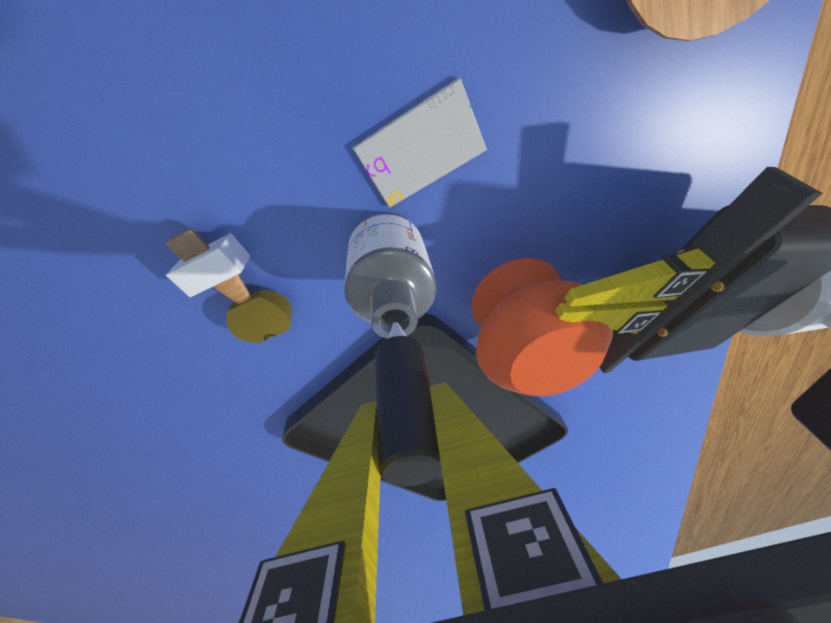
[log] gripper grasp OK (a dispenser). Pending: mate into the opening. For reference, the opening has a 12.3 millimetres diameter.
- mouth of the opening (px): (394, 321)
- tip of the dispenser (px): (395, 324)
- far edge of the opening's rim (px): (396, 333)
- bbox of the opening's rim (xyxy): [379, 309, 409, 333]
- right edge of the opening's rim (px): (409, 319)
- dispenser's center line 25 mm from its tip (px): (401, 371)
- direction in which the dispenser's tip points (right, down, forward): [-0.12, -0.60, 0.79]
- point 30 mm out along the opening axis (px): (401, 378)
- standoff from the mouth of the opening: 2.3 mm
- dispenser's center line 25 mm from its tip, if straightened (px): (401, 371)
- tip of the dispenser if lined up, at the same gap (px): (395, 325)
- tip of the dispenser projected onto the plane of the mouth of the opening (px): (395, 320)
